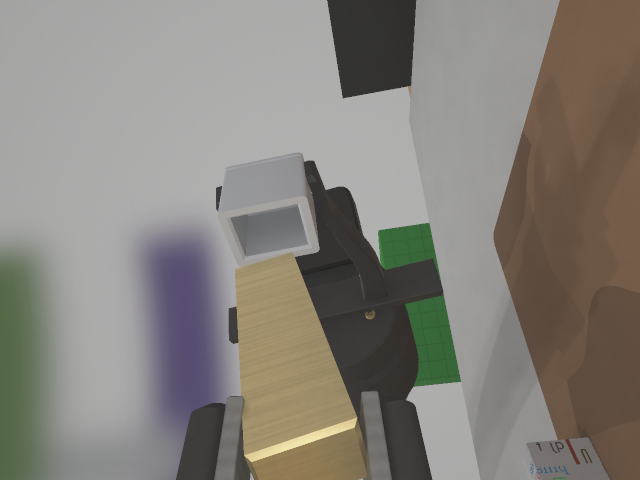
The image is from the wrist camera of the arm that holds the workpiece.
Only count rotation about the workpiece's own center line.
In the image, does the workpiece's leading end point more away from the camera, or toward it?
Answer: away

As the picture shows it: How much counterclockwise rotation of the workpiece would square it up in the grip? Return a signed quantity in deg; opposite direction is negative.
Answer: -12

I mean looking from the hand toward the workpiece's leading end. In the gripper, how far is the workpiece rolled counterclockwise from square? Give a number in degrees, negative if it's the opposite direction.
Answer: +12

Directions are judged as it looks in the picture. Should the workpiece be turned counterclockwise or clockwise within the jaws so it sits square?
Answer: clockwise

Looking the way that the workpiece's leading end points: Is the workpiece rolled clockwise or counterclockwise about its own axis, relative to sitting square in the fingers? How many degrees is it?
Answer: counterclockwise, 12°
